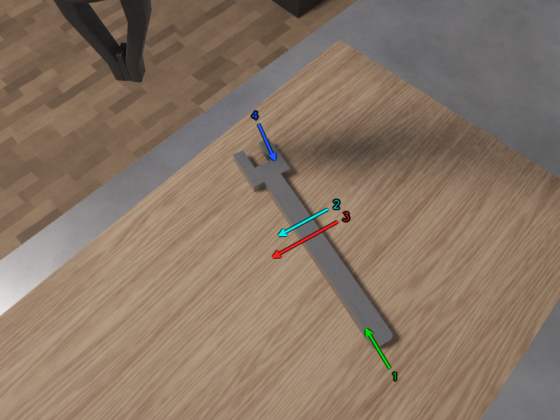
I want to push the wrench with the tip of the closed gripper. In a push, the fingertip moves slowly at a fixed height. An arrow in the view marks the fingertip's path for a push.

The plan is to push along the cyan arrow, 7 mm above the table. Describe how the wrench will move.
It slides, and turns counterclockwise by about 20° (seen from above).
